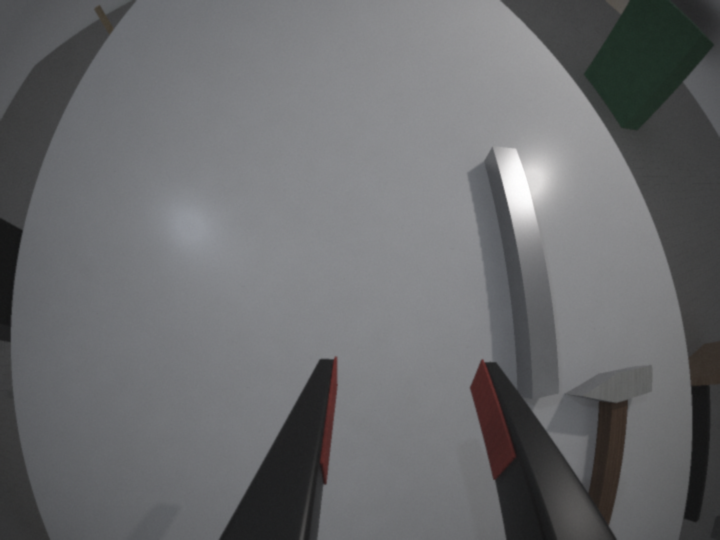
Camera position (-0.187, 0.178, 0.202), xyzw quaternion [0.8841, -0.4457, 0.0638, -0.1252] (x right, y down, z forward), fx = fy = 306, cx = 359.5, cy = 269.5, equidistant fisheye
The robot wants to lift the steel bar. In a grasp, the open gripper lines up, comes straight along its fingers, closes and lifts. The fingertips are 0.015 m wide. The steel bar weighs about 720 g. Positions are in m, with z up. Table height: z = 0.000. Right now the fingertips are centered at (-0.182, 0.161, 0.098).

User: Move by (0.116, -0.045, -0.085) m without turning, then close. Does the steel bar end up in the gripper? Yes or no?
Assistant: Yes
